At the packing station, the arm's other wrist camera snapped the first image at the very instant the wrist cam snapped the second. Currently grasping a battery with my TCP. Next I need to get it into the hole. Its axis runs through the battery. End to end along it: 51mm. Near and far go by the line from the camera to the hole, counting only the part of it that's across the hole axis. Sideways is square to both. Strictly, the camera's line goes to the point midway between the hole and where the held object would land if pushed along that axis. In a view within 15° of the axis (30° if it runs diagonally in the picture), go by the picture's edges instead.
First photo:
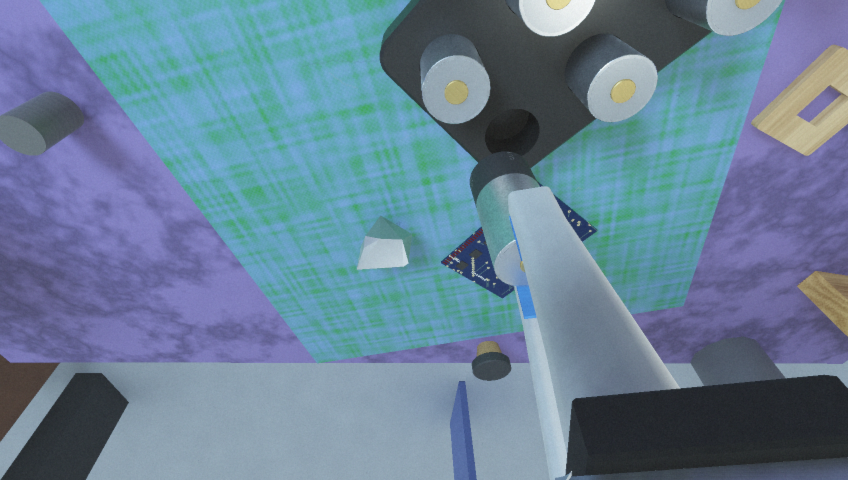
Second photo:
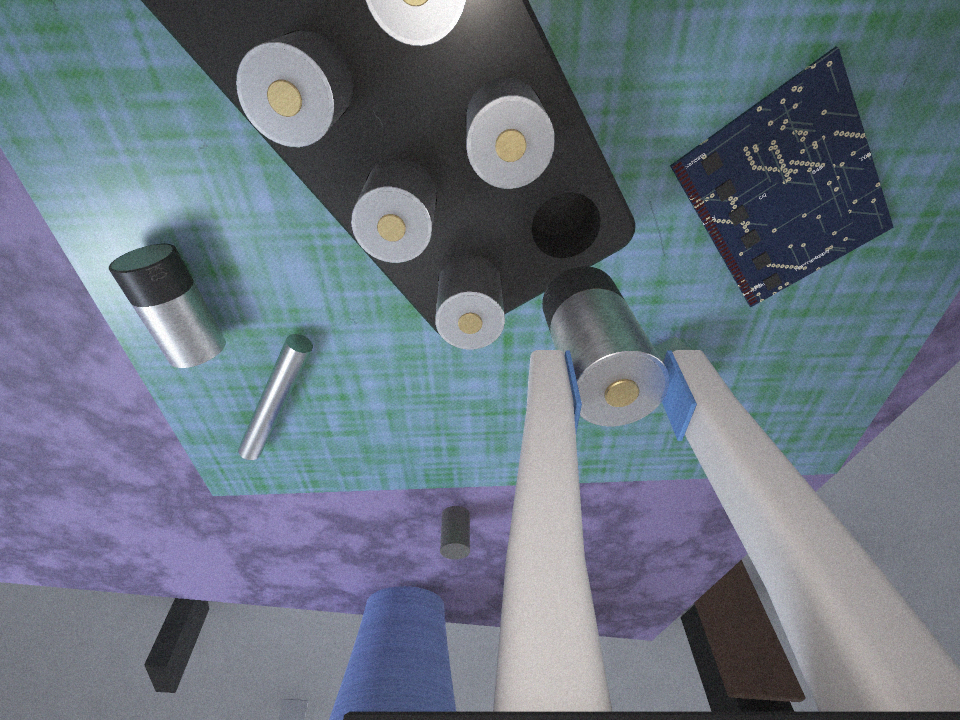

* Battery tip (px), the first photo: [499, 177]
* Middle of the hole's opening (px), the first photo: [512, 135]
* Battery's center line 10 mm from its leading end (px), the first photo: [504, 191]
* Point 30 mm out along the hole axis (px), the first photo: [526, 166]
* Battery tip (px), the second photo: [579, 300]
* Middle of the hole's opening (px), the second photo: [566, 226]
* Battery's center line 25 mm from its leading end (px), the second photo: [597, 339]
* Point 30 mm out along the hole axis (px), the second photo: [580, 263]
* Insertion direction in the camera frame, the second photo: [-0.02, -0.62, 0.78]
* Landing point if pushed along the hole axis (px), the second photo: [564, 255]
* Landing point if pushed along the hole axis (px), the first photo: [487, 140]
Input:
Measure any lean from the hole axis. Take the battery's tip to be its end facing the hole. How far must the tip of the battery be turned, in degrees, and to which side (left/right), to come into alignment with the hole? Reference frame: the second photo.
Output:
3 degrees, right
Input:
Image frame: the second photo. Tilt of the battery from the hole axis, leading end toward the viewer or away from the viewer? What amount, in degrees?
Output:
2° away
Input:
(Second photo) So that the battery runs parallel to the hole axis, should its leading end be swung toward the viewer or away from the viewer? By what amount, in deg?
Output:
2° toward
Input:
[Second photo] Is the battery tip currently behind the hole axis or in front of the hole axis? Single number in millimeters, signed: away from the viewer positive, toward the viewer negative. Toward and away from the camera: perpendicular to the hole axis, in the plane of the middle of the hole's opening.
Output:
11.4
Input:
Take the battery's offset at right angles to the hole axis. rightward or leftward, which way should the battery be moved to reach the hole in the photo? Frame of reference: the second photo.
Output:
rightward
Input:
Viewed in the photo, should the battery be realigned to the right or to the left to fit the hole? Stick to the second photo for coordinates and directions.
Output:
Right
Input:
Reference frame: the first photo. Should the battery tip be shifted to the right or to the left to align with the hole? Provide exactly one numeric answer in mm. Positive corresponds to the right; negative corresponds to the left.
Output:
12.0
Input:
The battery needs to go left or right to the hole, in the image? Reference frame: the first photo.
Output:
Right
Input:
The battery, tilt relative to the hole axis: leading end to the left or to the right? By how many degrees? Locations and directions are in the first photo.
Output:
2° left
